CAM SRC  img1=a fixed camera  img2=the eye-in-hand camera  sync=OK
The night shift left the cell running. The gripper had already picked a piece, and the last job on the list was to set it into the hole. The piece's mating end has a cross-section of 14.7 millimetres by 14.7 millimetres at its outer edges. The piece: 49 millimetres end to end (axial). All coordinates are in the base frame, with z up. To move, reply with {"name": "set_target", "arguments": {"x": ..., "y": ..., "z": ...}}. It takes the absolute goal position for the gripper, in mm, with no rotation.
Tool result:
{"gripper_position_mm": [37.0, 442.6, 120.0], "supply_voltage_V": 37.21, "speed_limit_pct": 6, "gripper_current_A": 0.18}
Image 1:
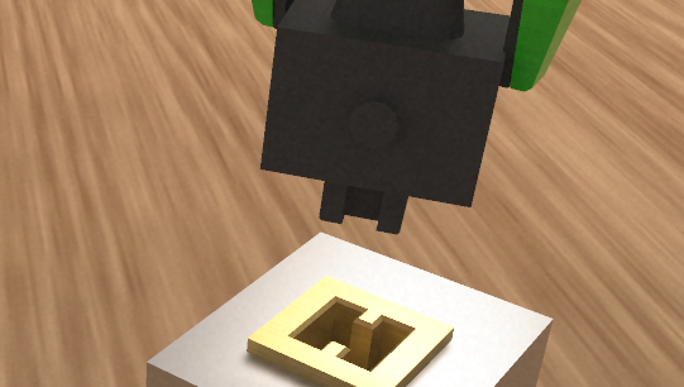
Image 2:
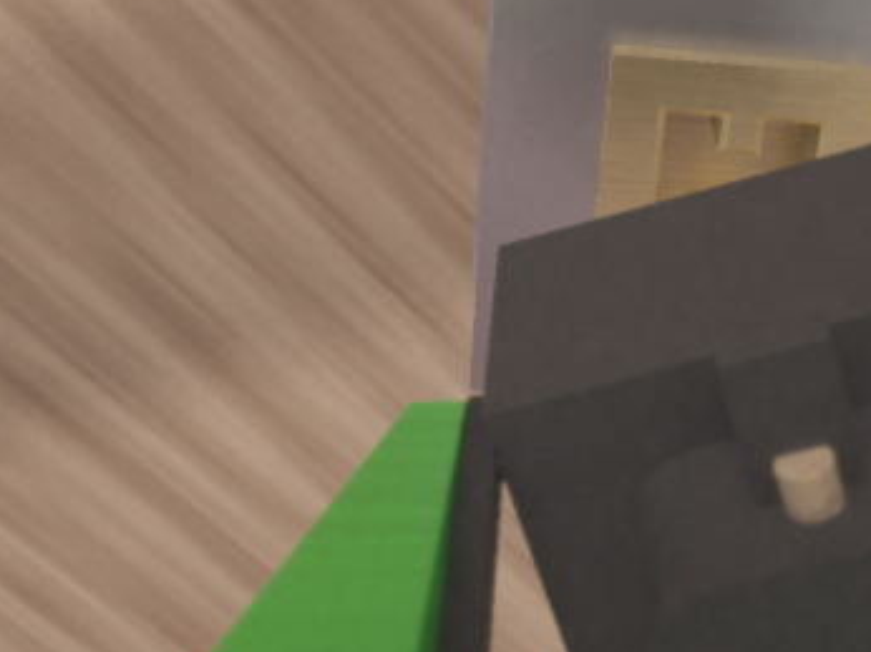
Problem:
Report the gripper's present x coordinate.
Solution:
37.0
